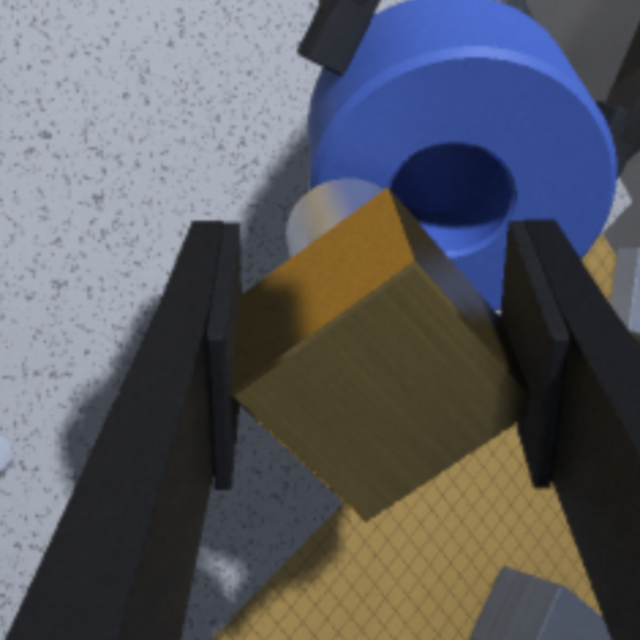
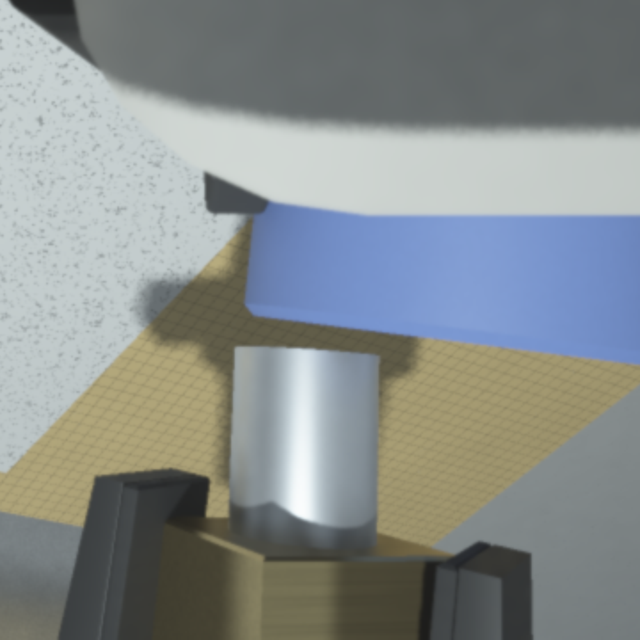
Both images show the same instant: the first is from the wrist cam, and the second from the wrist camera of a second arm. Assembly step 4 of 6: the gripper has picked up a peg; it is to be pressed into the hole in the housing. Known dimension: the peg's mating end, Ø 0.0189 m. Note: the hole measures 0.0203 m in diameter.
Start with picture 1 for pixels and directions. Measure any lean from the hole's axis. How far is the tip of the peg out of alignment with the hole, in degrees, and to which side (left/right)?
5 degrees, left
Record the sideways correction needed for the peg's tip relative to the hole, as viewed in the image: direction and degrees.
Right, 5°
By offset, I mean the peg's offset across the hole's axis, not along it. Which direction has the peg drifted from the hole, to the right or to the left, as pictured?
It has drifted to the left.
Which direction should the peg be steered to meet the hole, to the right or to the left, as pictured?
It should be steered to the right.
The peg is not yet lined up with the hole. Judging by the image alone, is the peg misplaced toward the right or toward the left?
Toward the left
